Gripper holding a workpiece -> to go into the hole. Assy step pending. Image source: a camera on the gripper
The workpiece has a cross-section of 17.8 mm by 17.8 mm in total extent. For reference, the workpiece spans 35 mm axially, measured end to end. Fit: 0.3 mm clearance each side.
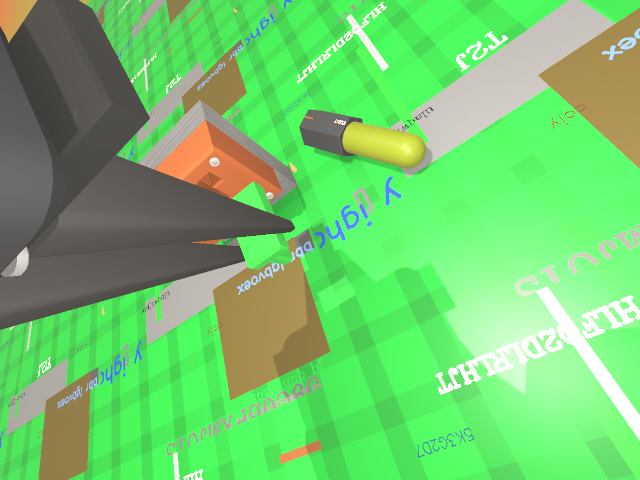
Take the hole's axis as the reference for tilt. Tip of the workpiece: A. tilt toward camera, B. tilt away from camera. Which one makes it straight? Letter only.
B
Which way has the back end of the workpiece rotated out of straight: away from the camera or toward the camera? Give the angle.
Away from the camera, 8°
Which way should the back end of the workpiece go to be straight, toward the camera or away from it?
Toward the camera, by 8°.
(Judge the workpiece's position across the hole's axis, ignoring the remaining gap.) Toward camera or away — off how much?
6.5 mm toward the camera.
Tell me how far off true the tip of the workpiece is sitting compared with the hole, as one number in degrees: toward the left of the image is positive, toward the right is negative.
4°
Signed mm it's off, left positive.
-17.2 mm
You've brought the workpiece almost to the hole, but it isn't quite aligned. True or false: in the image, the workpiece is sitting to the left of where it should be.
False
